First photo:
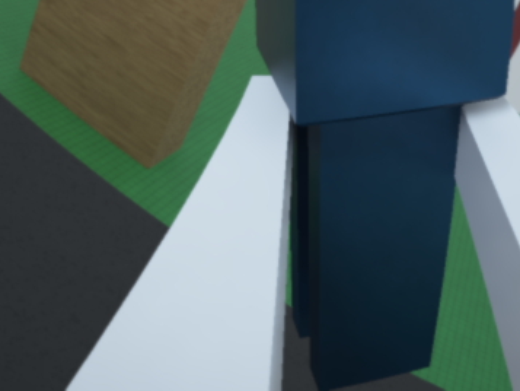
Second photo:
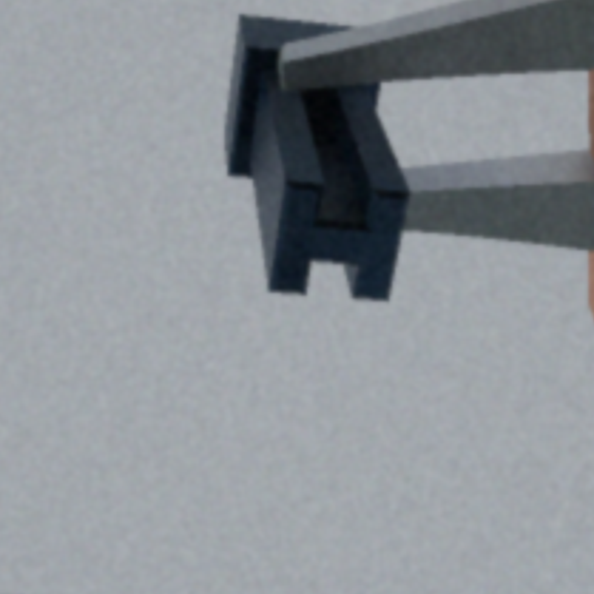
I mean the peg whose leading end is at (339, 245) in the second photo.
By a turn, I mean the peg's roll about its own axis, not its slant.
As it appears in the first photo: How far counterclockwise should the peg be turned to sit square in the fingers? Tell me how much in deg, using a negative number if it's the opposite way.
-15
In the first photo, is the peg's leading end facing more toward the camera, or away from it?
Away
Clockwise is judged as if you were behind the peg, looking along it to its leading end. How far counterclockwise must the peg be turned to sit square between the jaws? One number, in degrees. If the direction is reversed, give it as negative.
-15
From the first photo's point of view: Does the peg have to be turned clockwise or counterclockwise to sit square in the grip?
Clockwise
